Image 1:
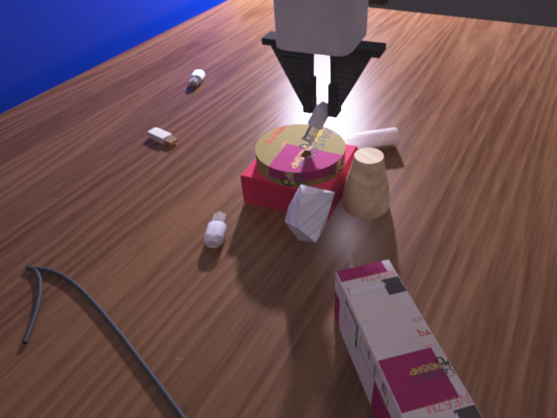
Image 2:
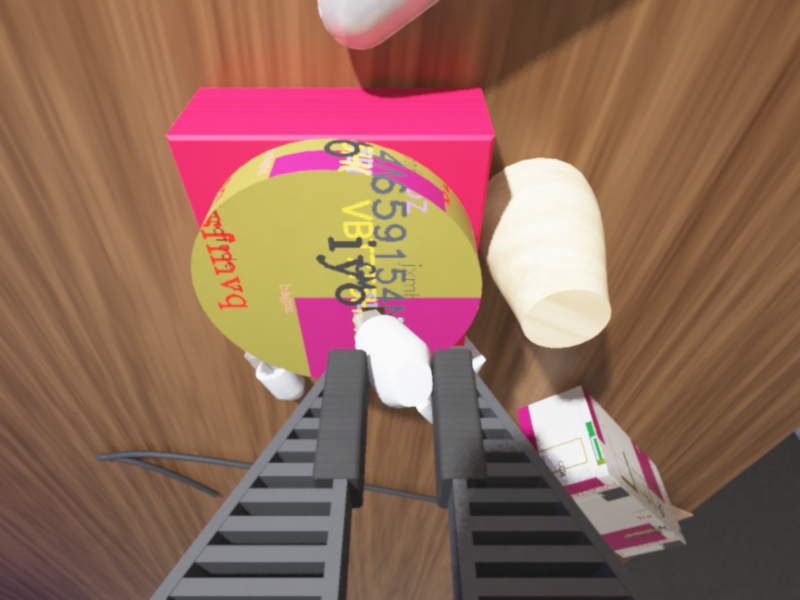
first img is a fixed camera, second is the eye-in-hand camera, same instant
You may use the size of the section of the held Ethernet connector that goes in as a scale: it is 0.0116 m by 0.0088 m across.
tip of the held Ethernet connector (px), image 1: [306, 140]
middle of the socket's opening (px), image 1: [305, 153]
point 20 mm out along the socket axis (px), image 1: [305, 135]
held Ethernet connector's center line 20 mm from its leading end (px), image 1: [316, 121]
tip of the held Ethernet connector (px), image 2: [366, 329]
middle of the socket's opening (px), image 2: [373, 320]
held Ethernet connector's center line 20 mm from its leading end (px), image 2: [387, 353]
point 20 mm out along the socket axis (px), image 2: [371, 369]
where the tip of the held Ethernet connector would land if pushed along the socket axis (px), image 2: [368, 305]
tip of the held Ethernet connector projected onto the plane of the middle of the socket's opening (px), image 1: [307, 149]
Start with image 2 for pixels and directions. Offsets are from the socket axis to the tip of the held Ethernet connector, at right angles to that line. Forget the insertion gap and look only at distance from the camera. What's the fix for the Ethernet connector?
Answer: Move it away from the camera.
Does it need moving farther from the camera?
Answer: Yes.
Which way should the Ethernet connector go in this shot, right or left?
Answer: It should go right.
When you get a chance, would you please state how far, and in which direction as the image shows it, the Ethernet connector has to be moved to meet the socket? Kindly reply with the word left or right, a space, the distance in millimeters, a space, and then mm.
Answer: right 2.0 mm
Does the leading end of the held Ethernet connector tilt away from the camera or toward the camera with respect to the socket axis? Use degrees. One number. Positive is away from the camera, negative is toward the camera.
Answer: 31
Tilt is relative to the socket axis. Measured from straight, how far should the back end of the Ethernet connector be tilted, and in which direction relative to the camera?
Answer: 31°, away from the camera
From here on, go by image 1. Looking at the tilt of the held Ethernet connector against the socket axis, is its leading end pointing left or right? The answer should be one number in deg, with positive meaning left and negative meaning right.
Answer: 29
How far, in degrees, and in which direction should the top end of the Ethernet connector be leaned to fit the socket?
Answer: 29° to the left
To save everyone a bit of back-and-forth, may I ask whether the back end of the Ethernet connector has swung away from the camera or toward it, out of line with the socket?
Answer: Away
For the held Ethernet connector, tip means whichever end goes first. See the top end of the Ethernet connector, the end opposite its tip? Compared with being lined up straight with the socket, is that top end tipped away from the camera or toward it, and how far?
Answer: Away from the camera, 20 degrees.
